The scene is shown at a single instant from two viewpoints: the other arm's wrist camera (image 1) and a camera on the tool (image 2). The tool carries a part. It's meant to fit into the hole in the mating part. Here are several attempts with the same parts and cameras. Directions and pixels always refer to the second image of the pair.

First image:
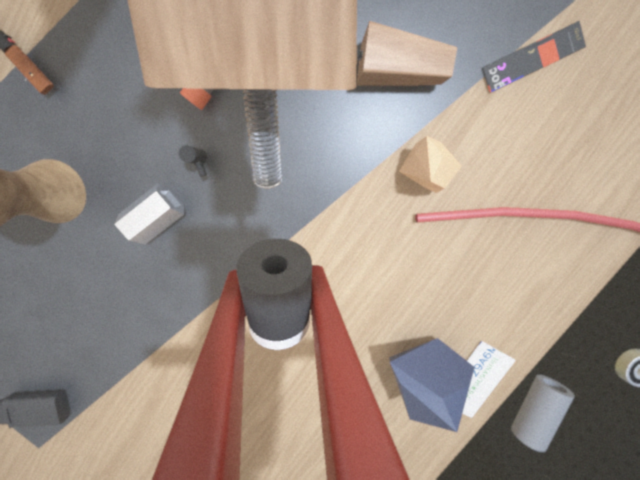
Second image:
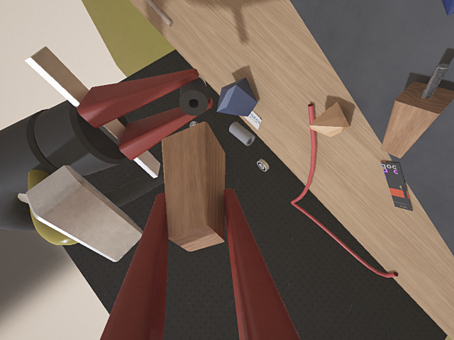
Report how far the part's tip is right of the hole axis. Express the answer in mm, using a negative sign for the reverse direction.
0

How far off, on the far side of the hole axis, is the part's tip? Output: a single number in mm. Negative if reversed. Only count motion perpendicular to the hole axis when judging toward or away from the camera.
0

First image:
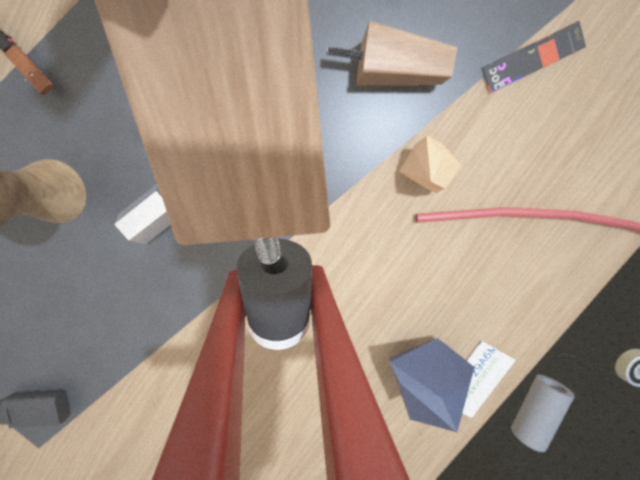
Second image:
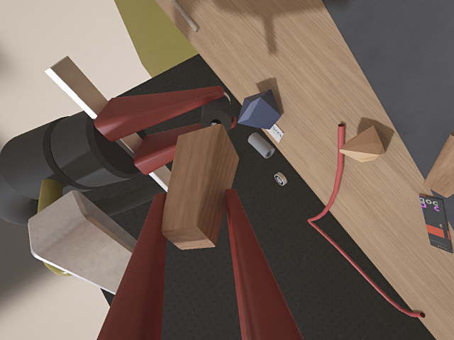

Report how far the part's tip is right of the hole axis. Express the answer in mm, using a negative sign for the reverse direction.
-1

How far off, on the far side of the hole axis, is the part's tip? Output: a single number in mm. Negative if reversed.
-1

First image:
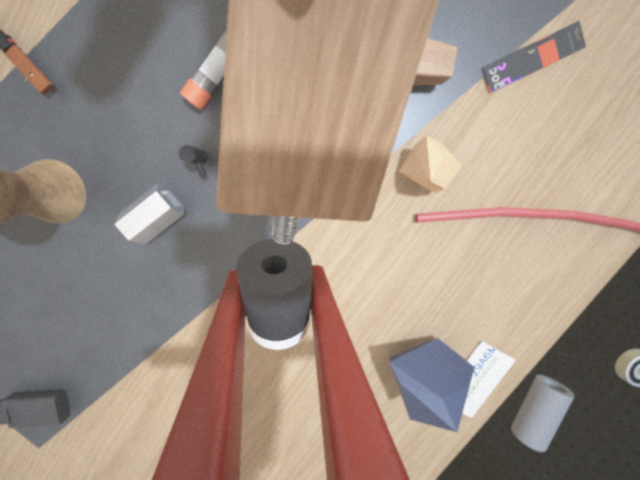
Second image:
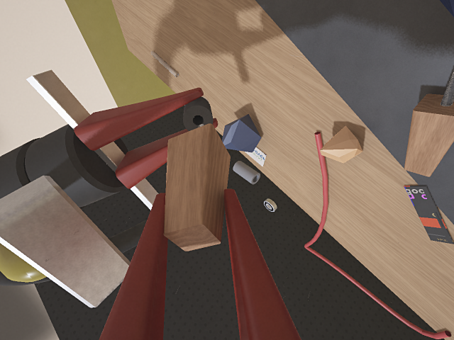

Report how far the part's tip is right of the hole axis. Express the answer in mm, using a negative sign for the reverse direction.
2

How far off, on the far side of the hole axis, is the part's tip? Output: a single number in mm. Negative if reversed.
2
